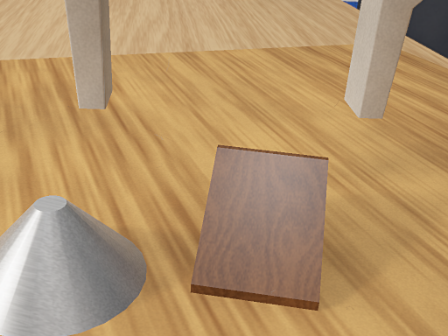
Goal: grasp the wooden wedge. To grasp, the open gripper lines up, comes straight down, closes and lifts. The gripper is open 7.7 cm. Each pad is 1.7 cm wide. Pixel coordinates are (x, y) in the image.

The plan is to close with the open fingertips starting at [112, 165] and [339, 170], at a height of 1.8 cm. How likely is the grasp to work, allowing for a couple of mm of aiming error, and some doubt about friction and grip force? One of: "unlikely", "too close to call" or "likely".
too close to call
